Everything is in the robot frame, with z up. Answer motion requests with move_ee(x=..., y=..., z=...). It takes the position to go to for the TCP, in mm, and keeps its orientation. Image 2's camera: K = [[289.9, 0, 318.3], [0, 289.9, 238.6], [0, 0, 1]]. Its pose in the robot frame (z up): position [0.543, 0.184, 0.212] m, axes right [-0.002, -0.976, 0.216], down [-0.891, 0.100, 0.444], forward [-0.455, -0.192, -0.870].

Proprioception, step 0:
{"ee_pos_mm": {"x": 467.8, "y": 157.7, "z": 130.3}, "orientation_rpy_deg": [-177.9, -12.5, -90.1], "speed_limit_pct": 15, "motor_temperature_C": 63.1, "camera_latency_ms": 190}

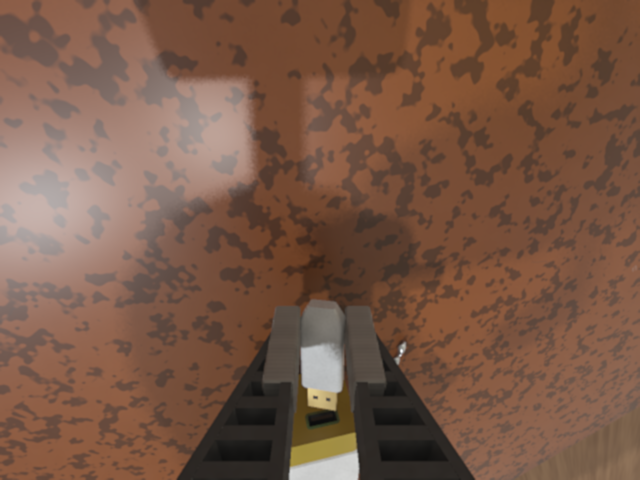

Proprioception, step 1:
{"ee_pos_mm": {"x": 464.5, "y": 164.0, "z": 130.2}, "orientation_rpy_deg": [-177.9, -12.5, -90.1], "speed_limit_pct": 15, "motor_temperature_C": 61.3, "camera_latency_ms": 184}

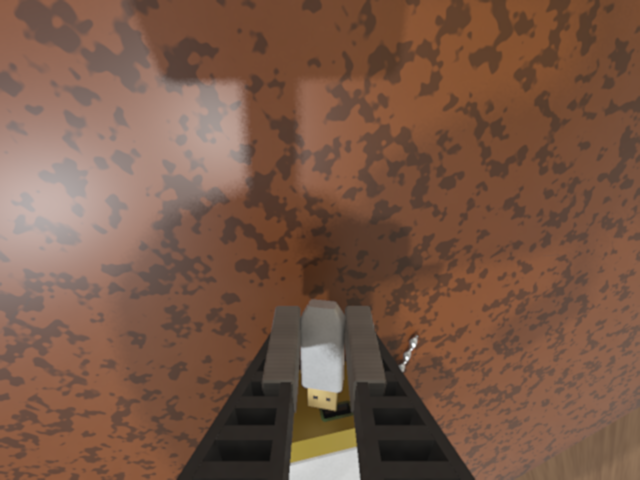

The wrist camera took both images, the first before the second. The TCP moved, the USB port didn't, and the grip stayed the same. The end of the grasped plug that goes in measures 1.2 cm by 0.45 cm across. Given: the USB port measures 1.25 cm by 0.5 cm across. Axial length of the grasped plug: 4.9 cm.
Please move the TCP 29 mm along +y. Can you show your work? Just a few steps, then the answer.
Now at {"x": 464.5, "y": 164.0, "z": 130.2}
Move by {"x": 0.0, "y": 29.0, "z": 0.0}
x: 464.5 + 0.0 = 464.5
y: 164.0 + 29.0 = 193.0
z: 130.2 + 0.0 = 130.2
=> move_ee(x=464.5, y=193.0, z=130.2)
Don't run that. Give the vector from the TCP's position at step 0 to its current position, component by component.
{"x": -3.3, "y": 6.3, "z": -0.1}
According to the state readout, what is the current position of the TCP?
{"x": 464.5, "y": 164.0, "z": 130.2}
